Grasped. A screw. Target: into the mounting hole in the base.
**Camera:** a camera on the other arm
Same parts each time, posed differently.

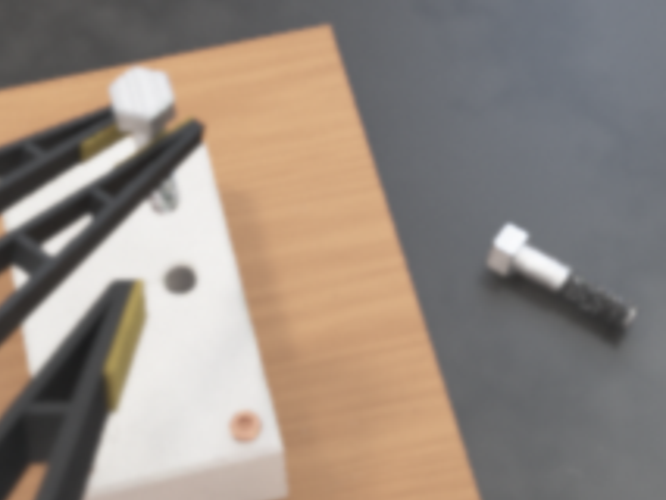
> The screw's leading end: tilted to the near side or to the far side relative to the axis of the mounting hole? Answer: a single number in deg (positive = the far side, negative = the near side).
0
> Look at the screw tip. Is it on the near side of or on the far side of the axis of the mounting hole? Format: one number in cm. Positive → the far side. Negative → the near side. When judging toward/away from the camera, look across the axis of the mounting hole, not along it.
0.0
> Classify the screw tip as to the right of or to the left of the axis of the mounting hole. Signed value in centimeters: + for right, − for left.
0.0

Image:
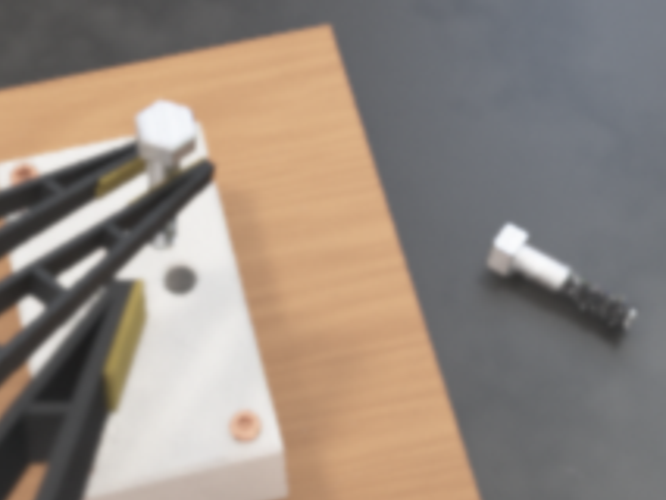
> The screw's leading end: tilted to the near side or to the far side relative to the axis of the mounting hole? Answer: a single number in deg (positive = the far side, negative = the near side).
-4
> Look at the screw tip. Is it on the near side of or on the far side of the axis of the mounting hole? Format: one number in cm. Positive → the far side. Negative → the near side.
0.2
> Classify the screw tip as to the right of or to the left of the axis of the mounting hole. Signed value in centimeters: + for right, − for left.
-0.2
